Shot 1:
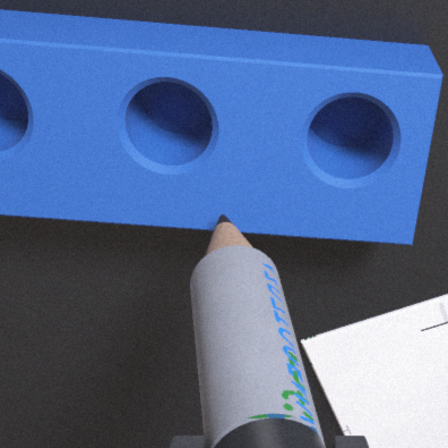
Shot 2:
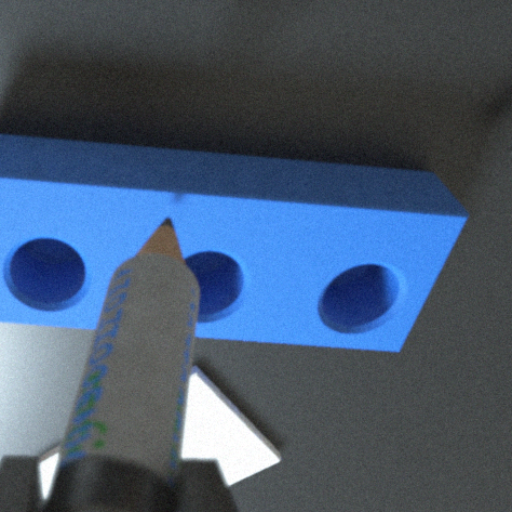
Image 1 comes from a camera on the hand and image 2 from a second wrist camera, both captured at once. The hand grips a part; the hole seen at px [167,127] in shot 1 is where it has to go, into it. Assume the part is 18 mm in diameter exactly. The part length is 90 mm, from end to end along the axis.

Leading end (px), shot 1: [222, 217]
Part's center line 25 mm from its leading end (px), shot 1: [232, 271]
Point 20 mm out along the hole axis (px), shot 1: [155, 163]
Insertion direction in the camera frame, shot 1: [0.00, -0.54, 0.84]
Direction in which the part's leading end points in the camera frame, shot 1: [-0.15, -0.54, 0.83]
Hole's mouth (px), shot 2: [206, 287]
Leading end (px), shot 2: [168, 220]
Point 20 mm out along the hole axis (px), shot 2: [215, 335]
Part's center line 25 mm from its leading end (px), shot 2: [156, 279]
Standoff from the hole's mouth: 3.6 mm
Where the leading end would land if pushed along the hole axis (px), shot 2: [167, 213]
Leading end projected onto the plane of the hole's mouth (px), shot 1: [223, 211]
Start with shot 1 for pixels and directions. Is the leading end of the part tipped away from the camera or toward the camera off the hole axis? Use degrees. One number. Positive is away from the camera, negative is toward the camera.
3
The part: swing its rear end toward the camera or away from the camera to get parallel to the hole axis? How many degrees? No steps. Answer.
Away, 3 degrees
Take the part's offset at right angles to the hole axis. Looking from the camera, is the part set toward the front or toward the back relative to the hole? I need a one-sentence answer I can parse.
It is set toward the back.
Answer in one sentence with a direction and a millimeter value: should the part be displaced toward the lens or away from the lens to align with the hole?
It should be displaced 16.4 mm toward the lens.
